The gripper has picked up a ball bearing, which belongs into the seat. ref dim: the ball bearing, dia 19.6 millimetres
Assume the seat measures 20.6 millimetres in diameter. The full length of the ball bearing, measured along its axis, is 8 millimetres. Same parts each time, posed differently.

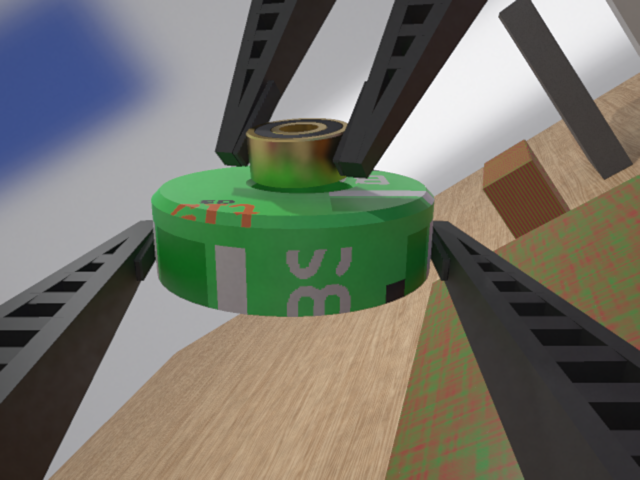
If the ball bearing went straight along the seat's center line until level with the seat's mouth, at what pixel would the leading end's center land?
(301, 186)
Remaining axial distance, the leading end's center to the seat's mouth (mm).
2.8 mm

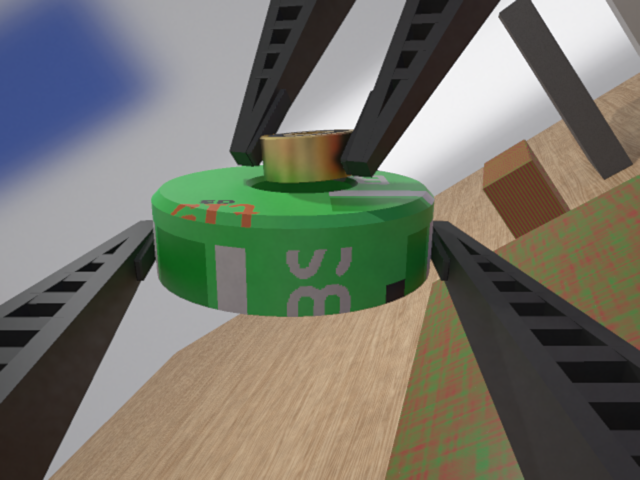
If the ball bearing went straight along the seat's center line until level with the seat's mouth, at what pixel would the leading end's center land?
(311, 179)
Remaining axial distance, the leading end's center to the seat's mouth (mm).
1.0 mm

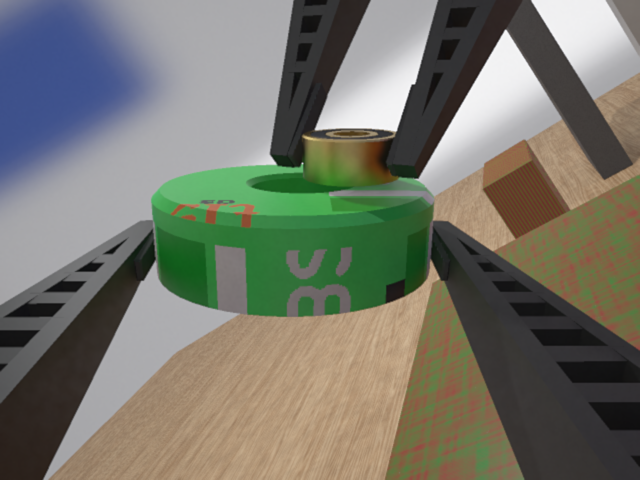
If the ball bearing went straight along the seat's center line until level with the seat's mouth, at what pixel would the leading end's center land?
(351, 181)
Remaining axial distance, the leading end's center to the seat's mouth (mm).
1.1 mm

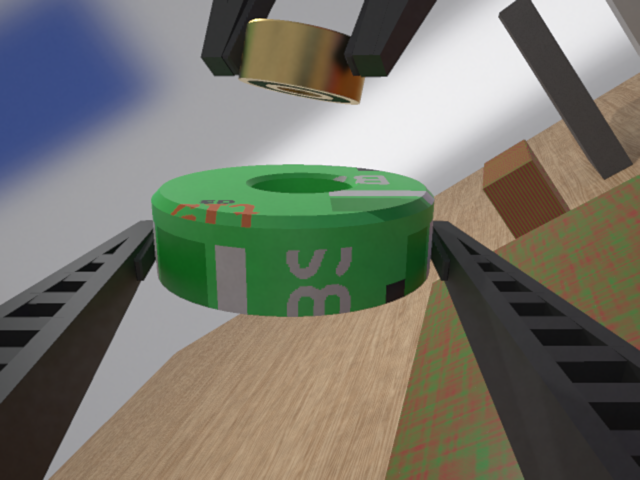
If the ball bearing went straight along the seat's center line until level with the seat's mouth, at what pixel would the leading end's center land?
(299, 202)
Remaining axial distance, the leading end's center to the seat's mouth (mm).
17.9 mm

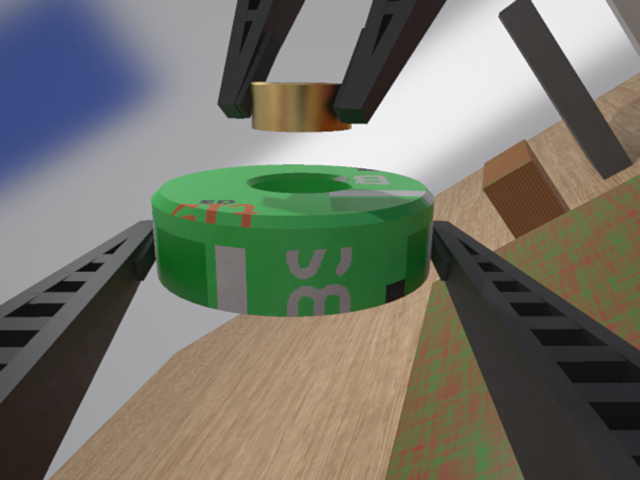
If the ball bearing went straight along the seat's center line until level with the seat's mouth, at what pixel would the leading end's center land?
(302, 182)
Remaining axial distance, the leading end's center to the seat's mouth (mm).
10.8 mm

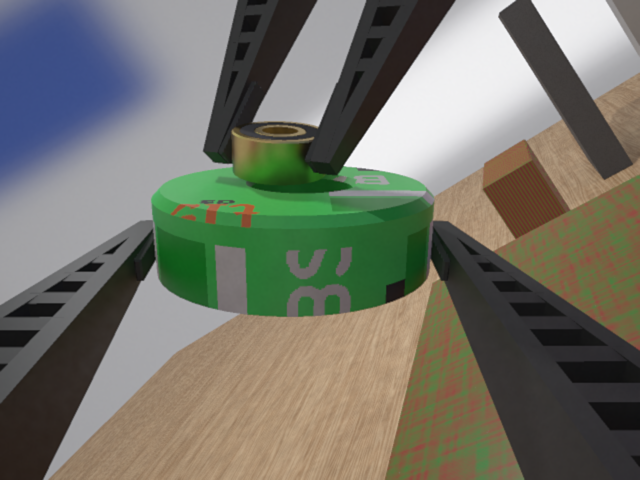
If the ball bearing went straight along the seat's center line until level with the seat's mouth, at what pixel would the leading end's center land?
(279, 177)
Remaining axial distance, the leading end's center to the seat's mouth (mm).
1.4 mm

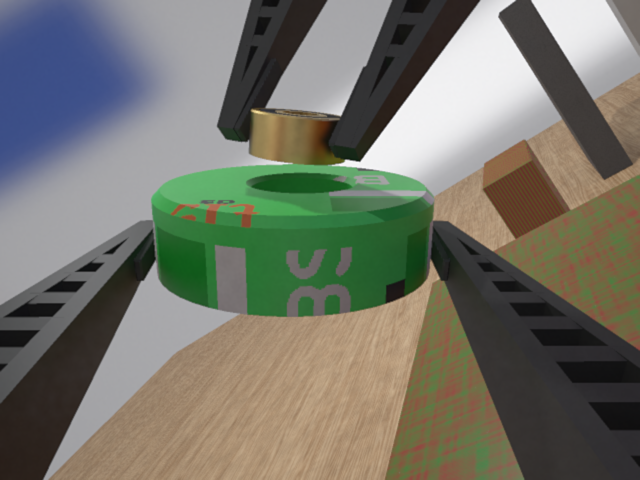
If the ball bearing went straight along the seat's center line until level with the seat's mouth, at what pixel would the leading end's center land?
(297, 180)
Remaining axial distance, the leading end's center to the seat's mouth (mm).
5.0 mm
